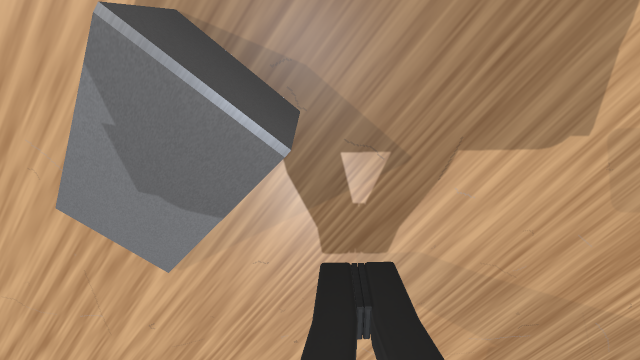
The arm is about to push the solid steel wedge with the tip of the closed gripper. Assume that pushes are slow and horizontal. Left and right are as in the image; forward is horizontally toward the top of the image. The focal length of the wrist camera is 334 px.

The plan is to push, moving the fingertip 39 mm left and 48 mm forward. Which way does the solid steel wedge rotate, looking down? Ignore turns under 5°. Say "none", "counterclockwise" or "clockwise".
counterclockwise

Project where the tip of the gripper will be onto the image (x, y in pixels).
(211, 125)

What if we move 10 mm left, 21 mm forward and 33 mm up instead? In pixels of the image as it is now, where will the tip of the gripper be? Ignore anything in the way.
(325, 308)

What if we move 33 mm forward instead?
(362, 180)

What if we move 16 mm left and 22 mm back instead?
(305, 328)

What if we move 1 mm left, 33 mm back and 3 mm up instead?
(349, 357)

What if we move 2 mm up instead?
(357, 280)

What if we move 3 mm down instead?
(356, 271)
